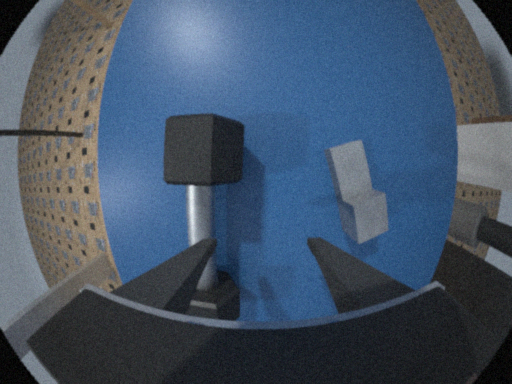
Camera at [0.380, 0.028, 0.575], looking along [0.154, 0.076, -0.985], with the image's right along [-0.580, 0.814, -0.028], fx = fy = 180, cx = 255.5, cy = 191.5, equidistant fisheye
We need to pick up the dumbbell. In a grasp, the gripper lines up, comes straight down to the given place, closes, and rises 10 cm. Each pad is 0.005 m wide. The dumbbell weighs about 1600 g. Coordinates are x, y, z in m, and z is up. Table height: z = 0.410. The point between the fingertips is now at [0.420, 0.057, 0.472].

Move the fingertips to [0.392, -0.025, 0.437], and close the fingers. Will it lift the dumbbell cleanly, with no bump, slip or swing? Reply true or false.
false

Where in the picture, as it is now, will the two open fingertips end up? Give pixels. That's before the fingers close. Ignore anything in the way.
[167, 139] and [233, 133]
